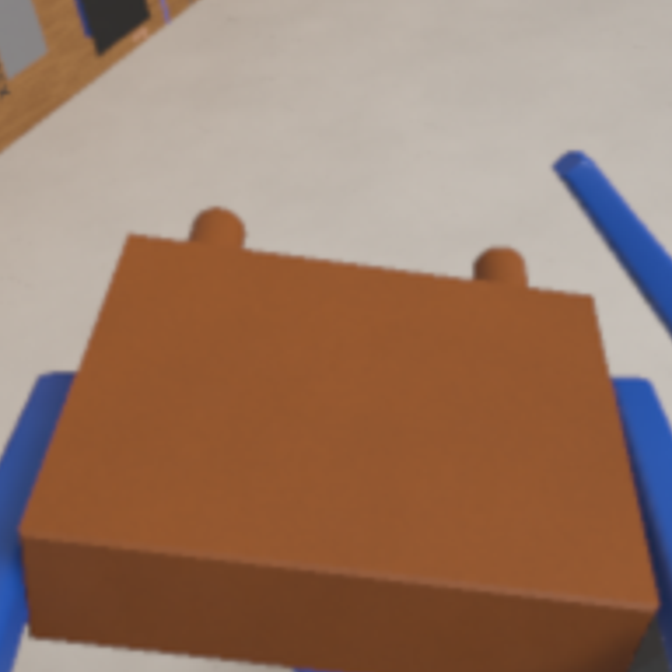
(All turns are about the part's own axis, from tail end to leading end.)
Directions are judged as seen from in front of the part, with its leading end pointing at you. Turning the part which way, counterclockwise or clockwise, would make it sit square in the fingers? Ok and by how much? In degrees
Clockwise, 6.8°
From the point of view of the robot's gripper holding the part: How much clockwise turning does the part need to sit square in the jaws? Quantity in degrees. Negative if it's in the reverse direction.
-6.8
